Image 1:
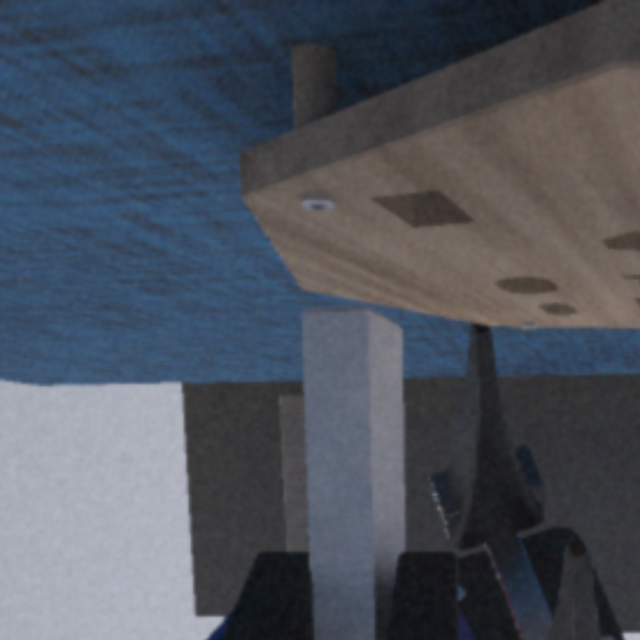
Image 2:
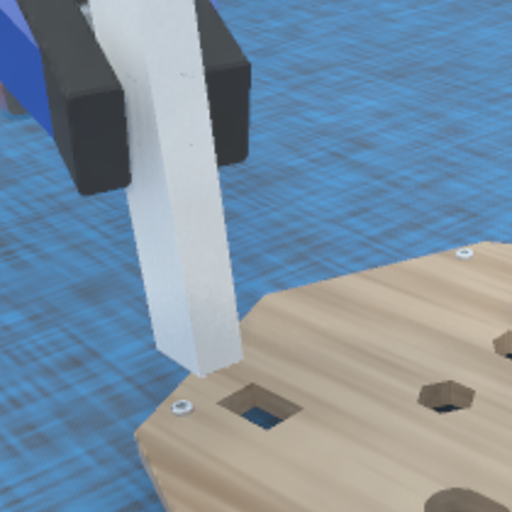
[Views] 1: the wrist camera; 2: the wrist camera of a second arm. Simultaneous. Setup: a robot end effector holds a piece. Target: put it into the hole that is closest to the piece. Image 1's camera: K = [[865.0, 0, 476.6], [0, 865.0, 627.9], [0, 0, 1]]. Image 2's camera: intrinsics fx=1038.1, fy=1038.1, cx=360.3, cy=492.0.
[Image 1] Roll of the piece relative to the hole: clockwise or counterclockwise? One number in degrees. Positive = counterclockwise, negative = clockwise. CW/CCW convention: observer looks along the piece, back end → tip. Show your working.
Across its tip, its midline runs from [328, 316] to [379, 313]
Matched to the hole, that would run from [330, 316] to [378, 313]
So it's rolled about 6° clockwise
=> -6
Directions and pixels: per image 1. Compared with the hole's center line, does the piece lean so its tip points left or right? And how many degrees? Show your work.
Tip at [354, 315]
30 mm back along its center line: [359, 548]
If it were straight, that would be at [359, 548]
The difference has a component of 0.1 px right
At about 7.48 px/mm, that's 0.1 / 7.48 = 0.0 mm
Its back end leans asin(0.0 / 30) = 0° that way
=> 0°
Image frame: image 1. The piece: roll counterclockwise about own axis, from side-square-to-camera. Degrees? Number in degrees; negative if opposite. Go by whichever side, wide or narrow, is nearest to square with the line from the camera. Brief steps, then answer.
Across its tip, its midline runs from [328, 316] to [379, 313]
Square to the camera, that would run from [326, 314] to [381, 315]
So it's rolled about 20° counterclockwise
=> 20
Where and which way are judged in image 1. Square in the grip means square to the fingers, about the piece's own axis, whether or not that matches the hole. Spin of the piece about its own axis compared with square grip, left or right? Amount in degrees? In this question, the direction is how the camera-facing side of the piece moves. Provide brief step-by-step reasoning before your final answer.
Across its tip, its midline runs from [328, 316] to [379, 313]
Square in the fingers, that would run from [327, 314] to [381, 315]
So it's rolled about 14° left
=> left, 14°
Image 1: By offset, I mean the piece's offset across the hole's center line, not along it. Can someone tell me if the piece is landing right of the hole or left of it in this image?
It's landing left of it.
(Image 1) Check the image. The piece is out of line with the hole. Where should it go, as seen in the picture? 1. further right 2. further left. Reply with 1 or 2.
1
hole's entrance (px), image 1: [425, 210]
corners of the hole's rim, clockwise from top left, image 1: [368, 197], [438, 190], [477, 221], [413, 228]
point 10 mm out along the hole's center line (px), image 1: [426, 293]
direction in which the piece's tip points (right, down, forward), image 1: [0.00, -0.99, -0.17]
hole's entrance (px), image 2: [259, 405]
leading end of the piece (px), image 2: [200, 357]
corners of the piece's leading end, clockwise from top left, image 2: [164, 353], [198, 338], [237, 362], [202, 378]
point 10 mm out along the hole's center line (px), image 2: [253, 357]
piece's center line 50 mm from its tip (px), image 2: [147, 44]
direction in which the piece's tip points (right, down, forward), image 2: [0.05, 0.80, 0.60]
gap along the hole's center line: 12.7 mm
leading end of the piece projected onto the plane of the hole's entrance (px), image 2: [210, 420]
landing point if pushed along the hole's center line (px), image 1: [351, 209]
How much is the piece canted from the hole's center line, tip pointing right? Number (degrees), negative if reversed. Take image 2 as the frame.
0
